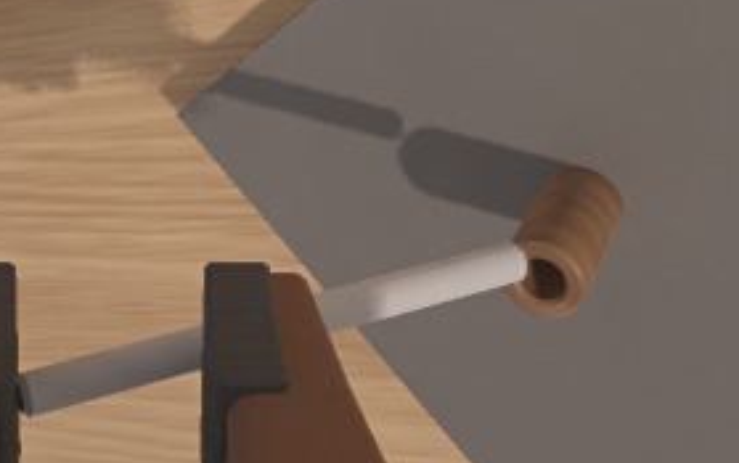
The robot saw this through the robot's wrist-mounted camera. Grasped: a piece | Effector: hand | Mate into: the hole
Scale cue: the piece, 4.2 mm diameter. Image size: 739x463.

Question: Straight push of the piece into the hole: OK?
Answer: No. Swing the piece's rear end 35 deg right and 14 deg to the near side, pivoting on its tip. Move the piece 3.0 mm right and 2.7 mm to the far side. Then slide it straight in.
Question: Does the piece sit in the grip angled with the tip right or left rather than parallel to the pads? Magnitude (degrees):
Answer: Right, 67 deg
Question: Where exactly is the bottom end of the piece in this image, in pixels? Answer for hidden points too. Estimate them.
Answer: (518, 259)
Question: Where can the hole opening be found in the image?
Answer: (540, 281)
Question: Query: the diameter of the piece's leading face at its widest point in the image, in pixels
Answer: 28 px
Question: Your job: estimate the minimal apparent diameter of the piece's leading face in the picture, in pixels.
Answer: 14 px
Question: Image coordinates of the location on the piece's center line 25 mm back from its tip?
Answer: (320, 314)
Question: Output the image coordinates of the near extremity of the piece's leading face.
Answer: (522, 250)
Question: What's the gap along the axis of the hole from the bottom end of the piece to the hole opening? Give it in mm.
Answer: 2.4 mm
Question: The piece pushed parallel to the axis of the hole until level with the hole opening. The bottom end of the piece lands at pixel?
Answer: (525, 249)
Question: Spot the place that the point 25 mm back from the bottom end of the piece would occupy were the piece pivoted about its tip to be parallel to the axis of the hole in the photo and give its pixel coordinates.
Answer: (445, 387)
